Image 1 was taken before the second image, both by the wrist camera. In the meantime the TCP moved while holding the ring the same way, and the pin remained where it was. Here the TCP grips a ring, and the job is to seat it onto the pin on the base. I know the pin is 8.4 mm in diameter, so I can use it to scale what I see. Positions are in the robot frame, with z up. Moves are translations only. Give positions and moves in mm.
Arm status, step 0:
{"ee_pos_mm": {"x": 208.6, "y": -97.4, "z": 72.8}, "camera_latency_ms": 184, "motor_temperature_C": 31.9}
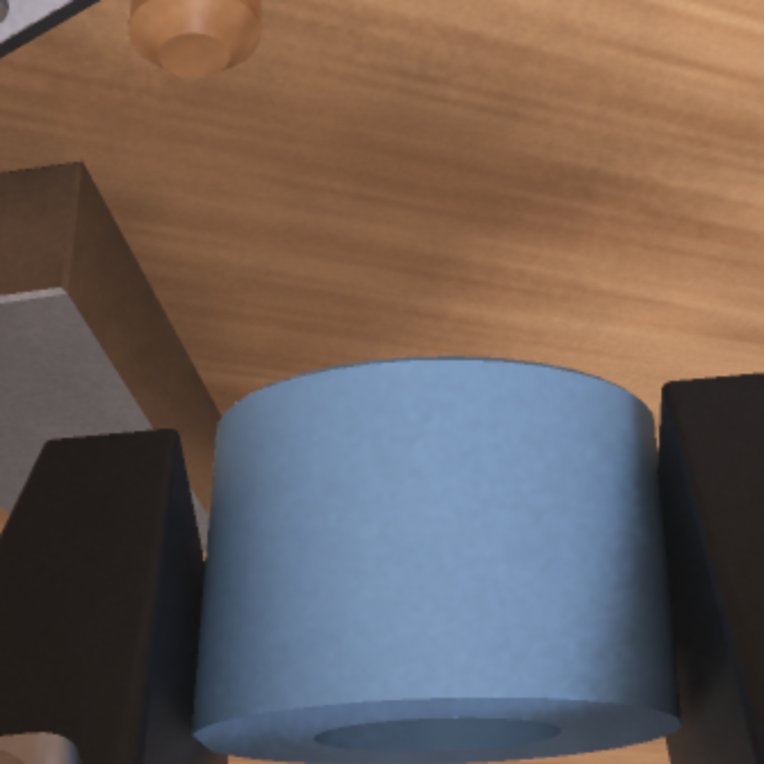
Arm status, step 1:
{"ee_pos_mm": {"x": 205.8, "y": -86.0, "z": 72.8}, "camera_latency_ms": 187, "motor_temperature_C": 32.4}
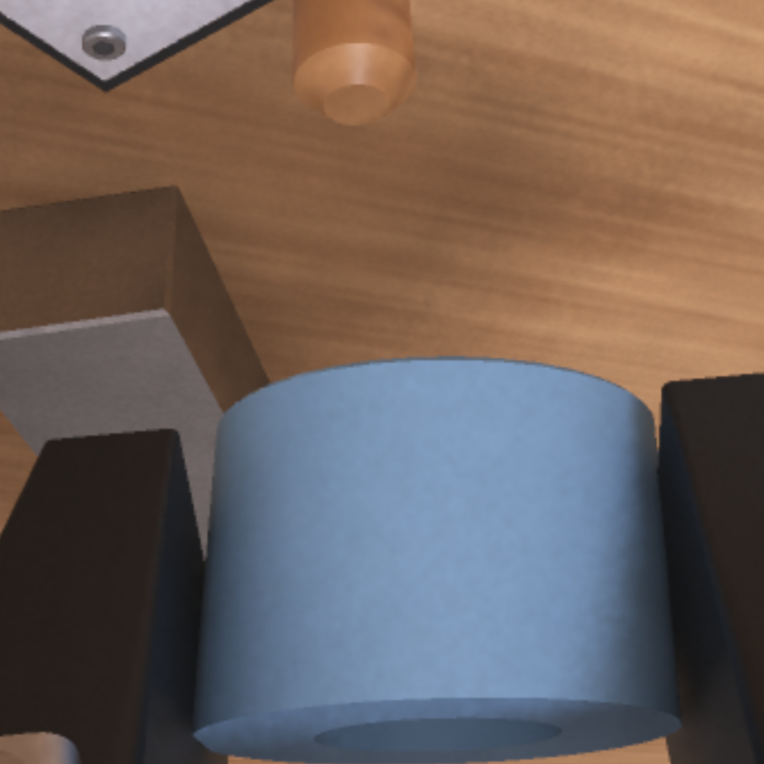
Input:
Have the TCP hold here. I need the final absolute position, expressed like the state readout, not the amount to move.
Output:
{"x": 205.8, "y": -86.0, "z": 72.8}
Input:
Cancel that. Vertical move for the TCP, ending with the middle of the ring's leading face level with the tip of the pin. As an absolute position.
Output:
{"x": 205.8, "y": -86.0, "z": 48.2}
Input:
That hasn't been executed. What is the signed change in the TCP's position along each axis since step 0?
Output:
{"x": -2.8, "y": 11.4, "z": 0.0}
